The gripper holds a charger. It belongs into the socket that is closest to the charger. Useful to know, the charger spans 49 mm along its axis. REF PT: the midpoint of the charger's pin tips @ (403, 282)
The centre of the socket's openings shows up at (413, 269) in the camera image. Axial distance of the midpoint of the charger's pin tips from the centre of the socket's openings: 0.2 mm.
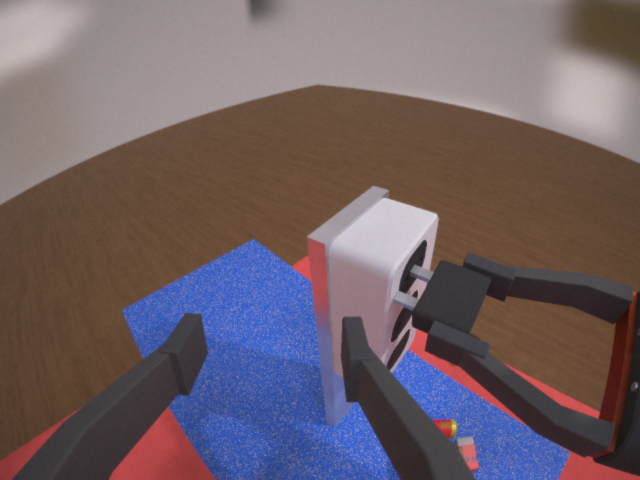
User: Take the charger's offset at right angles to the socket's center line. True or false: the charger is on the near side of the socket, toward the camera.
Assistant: True
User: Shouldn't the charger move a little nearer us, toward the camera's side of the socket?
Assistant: No
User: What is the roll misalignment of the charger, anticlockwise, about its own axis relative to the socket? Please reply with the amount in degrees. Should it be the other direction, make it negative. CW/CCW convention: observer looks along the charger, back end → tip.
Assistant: 13
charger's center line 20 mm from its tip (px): (433, 294)
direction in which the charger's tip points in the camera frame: [-0.80, -0.31, 0.52]
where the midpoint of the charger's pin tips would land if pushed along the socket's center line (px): (403, 282)
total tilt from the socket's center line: 0°
